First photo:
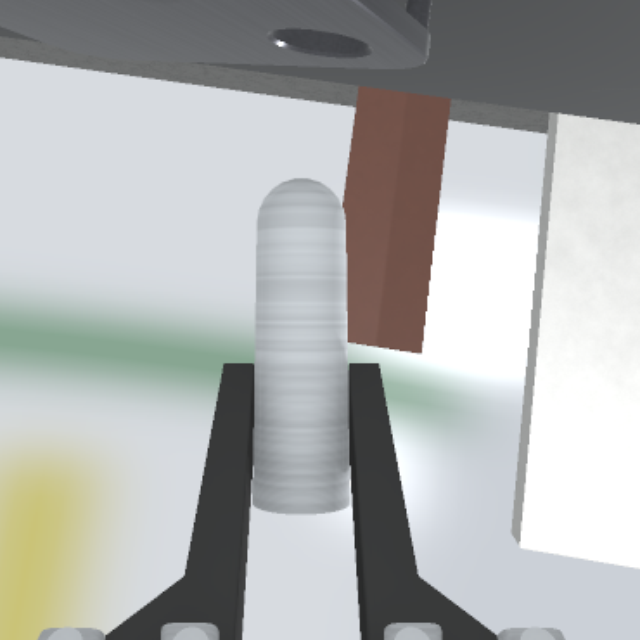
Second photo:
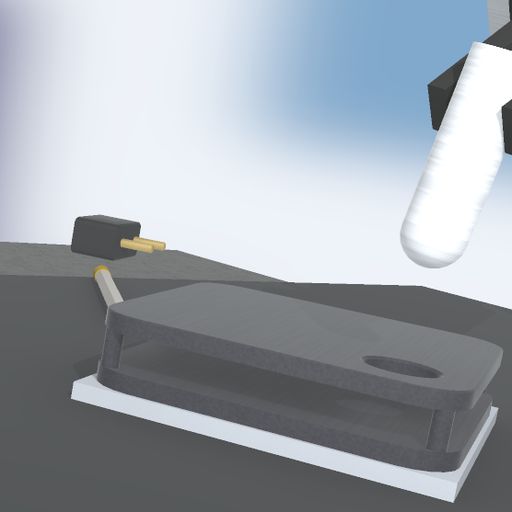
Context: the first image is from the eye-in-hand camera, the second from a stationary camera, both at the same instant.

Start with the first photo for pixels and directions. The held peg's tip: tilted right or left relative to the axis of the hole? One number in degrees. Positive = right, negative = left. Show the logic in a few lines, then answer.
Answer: Tip at (301,179)
50 mm back along its center line: (301,471)
If it were straight, that would be at (259,462)
The difference has a component of 41.7 px right
At about 5.78 px/mm, that's 41.7 / 5.78 = 7.2 mm
Its tail end leans asin(7.2 / 50) = 8° that way, so its tip points left
Answer: -8
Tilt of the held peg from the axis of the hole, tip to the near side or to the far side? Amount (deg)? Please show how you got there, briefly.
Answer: If it were straight, the held peg would be seen about 86° from end-on
It's seen about 81° from end-on
Its tail end leans 86 - 81 = 5° to the near side, so its tip points to the far side
Answer: far side, 5°
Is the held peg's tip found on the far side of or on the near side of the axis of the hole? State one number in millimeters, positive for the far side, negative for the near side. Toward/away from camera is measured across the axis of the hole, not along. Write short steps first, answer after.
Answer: The first photo: tip at (301,179), hole at (319,44)
The second photo: tip at (422,265), hole at (401,366)
Let g be the gap along the axis, d the offset away from the first photo's camera, and s the offset to the right in the first photo
s ≈ 0.3 mm
In the first photo it looks 25.5 mm out along the axis: 0.97 g + 0.23 d = 25.5
In the second photo it looks -0.1 mm across the axis (right is positive): -0.58 d + 0.81 s = -0.1
Solving: g = 26.1 mm, d = 0.6 mm
Answer: +0.6
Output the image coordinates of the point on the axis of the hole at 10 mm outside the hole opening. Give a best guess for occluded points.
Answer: (312,94)
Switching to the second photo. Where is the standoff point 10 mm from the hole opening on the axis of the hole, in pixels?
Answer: (409,328)
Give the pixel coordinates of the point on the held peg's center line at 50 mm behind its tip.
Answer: (499,72)
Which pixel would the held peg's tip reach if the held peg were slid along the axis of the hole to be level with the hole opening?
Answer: (401,366)
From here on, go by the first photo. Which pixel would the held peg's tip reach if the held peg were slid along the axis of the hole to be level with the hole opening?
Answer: (321,44)
